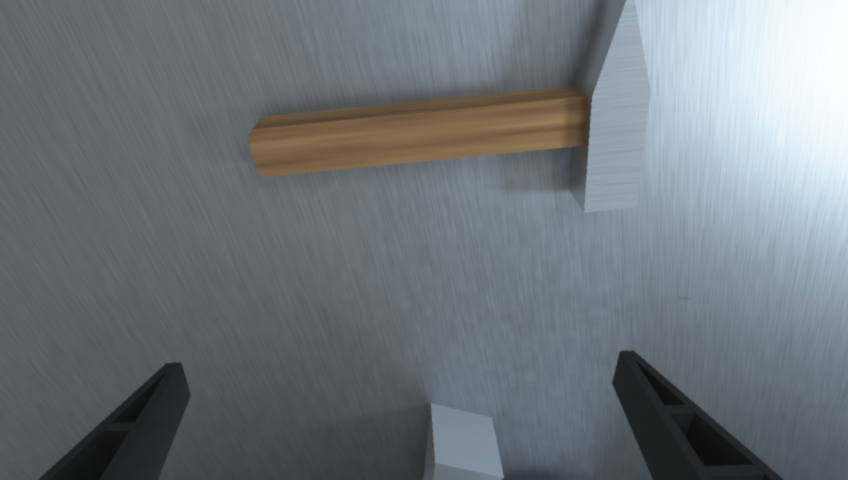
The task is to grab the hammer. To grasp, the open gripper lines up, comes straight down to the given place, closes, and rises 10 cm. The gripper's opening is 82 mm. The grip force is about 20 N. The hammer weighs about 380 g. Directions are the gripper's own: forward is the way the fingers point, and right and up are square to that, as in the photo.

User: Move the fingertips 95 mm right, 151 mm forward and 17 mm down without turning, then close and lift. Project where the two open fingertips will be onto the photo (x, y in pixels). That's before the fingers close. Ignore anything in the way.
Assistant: [518, 164] and [693, 162]

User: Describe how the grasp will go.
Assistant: It's held firmly, and lifts cleanly.

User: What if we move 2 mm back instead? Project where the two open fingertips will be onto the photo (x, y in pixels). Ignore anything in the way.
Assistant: [182, 386] and [619, 374]
